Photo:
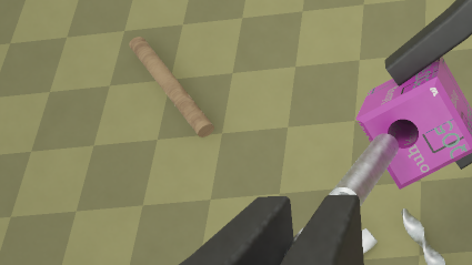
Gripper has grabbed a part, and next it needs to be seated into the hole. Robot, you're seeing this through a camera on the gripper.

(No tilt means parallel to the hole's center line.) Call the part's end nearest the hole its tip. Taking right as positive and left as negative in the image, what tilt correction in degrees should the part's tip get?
-8°
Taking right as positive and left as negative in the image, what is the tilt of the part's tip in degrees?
8°
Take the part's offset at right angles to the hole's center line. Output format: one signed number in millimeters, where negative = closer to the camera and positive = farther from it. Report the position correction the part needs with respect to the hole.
-2
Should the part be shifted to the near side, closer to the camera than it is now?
Yes
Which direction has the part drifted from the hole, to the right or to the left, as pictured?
It has drifted to the left.
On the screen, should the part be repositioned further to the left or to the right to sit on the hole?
It should be repositioned further to the right.
